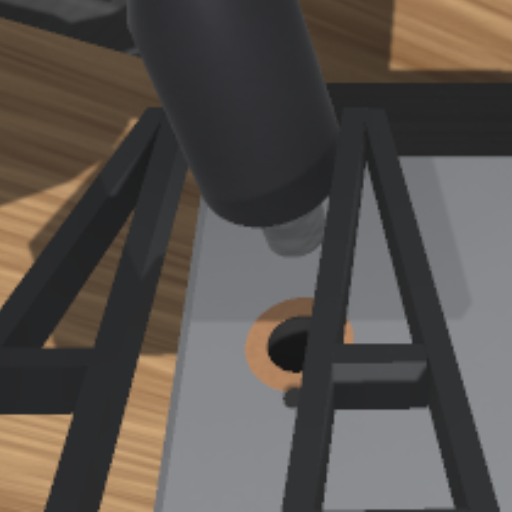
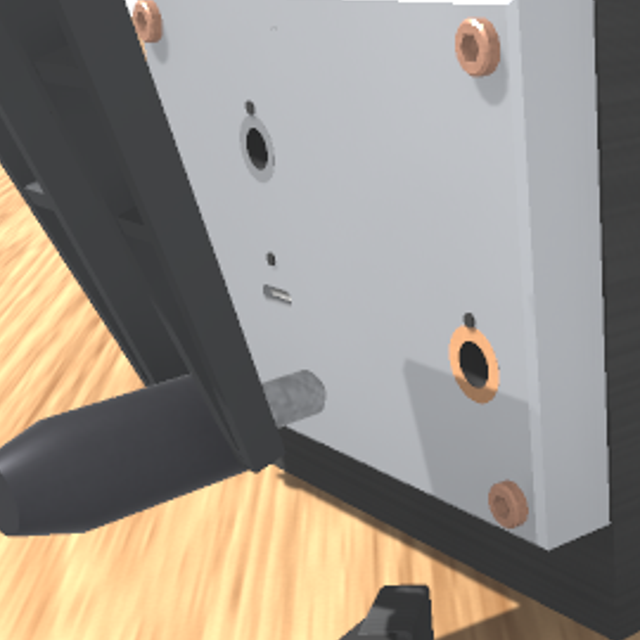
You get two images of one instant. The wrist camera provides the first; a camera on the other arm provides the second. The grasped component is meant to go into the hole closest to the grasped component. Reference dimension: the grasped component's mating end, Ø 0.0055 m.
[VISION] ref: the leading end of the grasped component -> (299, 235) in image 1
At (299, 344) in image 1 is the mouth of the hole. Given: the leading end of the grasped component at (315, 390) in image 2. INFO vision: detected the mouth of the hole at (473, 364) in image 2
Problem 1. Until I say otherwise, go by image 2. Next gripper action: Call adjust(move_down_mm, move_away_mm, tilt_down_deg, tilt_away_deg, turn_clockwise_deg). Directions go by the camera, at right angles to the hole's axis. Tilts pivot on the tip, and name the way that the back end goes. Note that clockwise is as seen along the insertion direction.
adjust(2.6, -0.9, -2, 7, 0)
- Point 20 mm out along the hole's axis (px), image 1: (283, 230)
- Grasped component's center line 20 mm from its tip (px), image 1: (247, 100)
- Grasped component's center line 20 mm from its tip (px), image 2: (170, 439)
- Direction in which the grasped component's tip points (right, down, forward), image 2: [0.65, -0.33, 0.69]
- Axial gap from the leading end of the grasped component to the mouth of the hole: 22.4 mm
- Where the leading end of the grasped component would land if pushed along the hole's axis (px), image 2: (464, 346)
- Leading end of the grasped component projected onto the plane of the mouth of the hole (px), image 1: (316, 362)

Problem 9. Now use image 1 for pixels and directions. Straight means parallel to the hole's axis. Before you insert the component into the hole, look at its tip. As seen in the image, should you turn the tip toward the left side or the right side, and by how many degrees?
The left side, 7 degrees

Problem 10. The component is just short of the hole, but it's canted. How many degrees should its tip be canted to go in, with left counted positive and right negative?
+7°
